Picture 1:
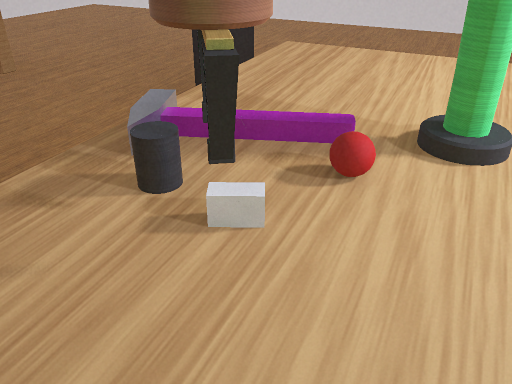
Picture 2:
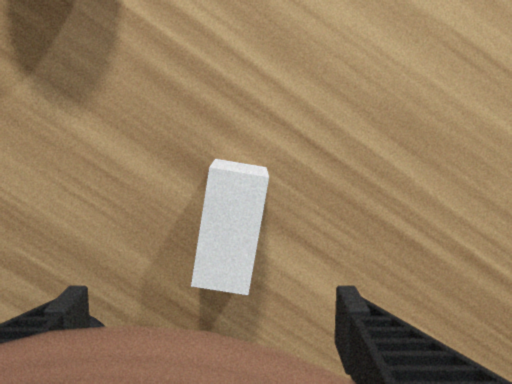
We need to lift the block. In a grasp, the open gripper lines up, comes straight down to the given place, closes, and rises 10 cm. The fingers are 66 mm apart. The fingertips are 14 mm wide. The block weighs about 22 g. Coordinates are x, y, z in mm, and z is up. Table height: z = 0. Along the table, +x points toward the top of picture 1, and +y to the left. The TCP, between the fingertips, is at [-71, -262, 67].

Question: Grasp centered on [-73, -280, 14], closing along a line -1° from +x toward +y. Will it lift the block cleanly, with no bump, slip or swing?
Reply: Yes.
